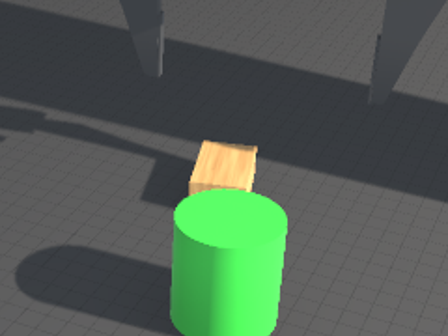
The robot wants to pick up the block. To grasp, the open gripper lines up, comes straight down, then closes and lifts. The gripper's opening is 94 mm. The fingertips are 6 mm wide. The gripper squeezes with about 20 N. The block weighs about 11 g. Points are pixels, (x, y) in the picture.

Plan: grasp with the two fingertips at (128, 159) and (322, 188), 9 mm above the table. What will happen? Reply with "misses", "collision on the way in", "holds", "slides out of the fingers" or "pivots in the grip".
holds
